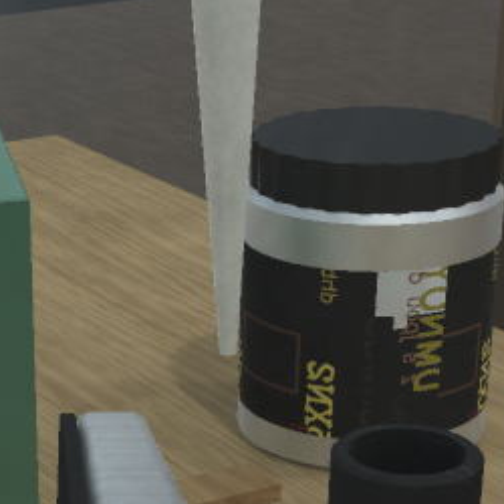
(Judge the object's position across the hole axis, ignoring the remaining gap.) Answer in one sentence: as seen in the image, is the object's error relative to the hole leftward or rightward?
Its error is leftward.
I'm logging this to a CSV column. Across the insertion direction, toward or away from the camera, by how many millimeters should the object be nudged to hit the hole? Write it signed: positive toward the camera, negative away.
16.6
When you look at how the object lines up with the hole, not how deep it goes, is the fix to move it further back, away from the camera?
No
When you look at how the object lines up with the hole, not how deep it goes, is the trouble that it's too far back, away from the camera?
Yes
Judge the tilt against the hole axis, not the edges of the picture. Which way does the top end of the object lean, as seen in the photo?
Left
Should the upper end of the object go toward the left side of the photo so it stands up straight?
No
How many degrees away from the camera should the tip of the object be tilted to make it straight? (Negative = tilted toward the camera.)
1.7°
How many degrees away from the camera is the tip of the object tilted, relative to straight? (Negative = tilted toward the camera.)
-1.7°
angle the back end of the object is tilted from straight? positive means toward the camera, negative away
-1.7°
